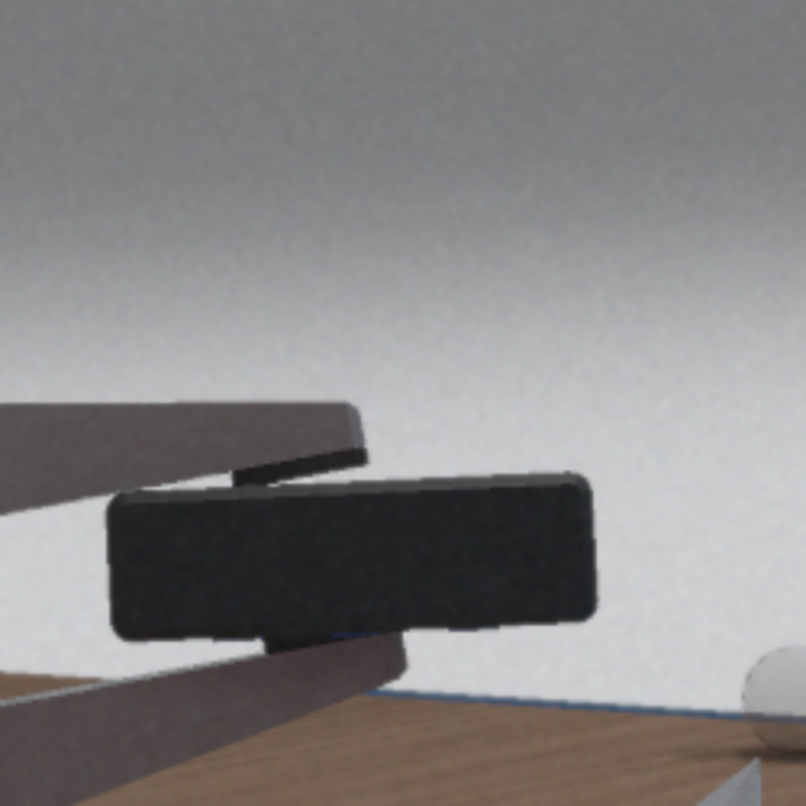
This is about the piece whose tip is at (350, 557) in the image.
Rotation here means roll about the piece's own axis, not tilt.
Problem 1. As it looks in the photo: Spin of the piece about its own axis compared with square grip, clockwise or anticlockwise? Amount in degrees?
8° clockwise
